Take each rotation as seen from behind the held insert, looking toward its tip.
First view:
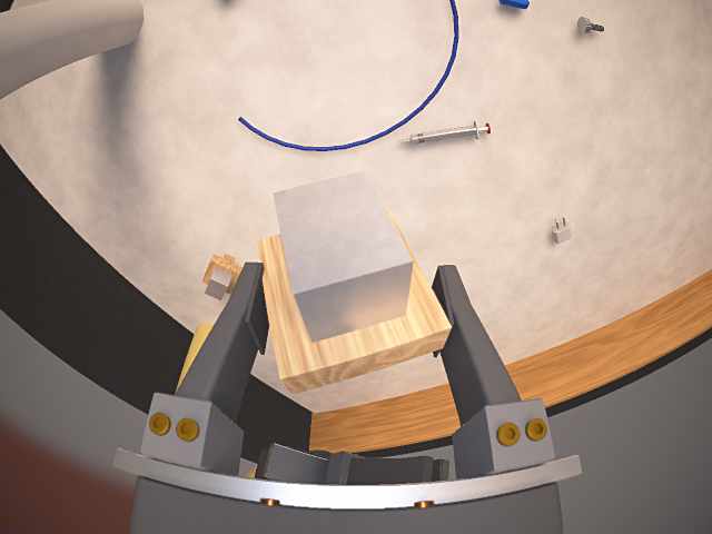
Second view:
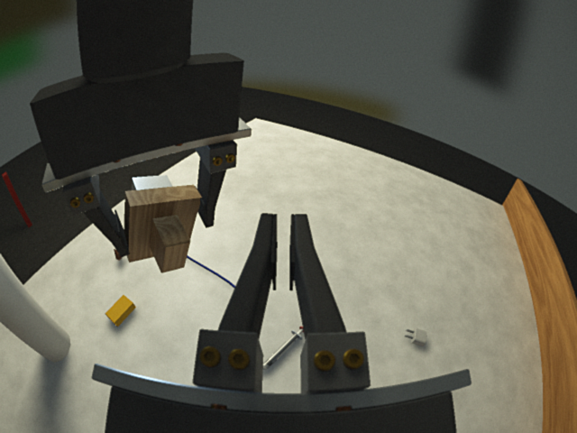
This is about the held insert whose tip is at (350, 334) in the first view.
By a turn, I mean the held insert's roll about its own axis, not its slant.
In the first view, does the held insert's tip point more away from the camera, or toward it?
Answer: Away
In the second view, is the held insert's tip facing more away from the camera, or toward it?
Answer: Toward
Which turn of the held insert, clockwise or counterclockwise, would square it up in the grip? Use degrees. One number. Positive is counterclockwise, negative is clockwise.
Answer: -17
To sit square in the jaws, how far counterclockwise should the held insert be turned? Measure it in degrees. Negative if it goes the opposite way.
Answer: -17
